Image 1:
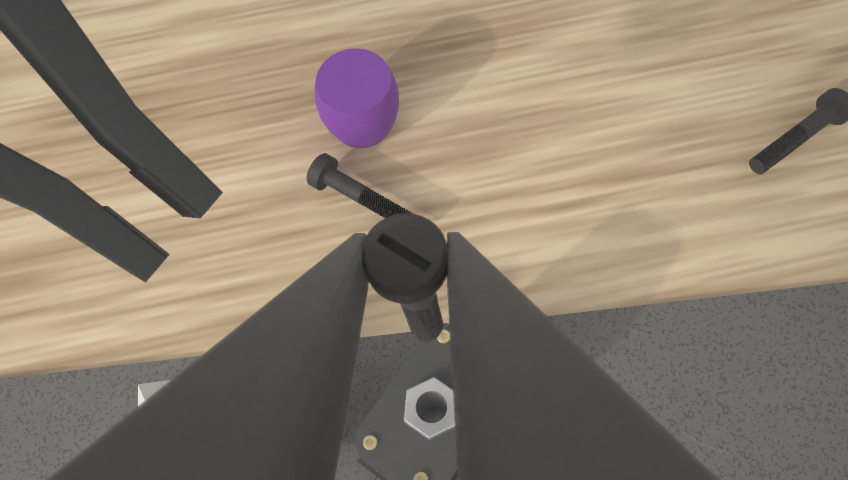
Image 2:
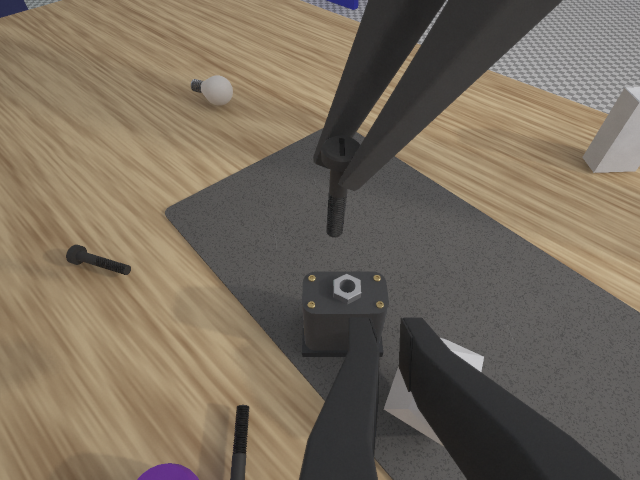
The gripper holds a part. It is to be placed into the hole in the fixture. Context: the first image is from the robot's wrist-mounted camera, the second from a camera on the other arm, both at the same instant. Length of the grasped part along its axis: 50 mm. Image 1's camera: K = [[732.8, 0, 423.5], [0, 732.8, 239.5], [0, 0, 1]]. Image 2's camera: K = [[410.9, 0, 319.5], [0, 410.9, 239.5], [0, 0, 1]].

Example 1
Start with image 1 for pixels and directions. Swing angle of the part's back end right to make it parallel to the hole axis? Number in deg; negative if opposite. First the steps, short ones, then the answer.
Bottom at (426, 325)
50 mm back along its center line: (403, 252)
If it were straight, that would be at (417, 250)
The difference has a component of 13.5 px left
At about 5.81 px/mm, that's 13.5 / 5.81 = 2.3 mm
Its back end leans asin(2.3 / 50) = 3° that way, so its bottom points right
=> 3

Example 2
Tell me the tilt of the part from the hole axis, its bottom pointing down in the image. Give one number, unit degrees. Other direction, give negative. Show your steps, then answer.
Bottom at (426, 325)
50 mm back along its center line: (403, 252)
If it were straight, that would be at (417, 250)
The difference has a component of 1.3 px down in the image
At about 5.45 px/mm, that's 1.3 / 5.45 = 0.2 mm
Its back end leans asin(0.2 / 50) = 0° that way
=> 0

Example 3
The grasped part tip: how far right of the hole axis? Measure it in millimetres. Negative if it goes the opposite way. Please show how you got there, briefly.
Bottom at (426, 325), hole at (431, 407)
Gap along the axis ≈ 54.2 mm
Pushed straight in, it lands at (432, 371)
Its miss has a component of 1.2 px right
Scale that way ≈ 3.32 px/mm
Offset = 1.2 / 3.32 = 0.4 mm
=> 0.4

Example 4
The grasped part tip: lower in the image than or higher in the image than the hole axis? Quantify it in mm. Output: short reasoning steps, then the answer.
Bottom at (426, 325), hole at (431, 407)
Gap along the axis ≈ 54.2 mm
Pushed straight in, it lands at (432, 371)
Its miss has a component of 35.5 px up in the image
Scale that way ≈ 3.33 px/mm
Offset = 35.5 / 3.33 = 10.7 mm
=> 10.7 mm higher
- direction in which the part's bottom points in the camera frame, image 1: [0.08, 0.36, 0.93]
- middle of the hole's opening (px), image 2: (347, 285)
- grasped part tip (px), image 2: (334, 231)
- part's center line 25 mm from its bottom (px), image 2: (337, 194)
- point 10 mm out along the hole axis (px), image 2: (348, 275)
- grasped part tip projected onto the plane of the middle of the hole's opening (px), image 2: (332, 294)
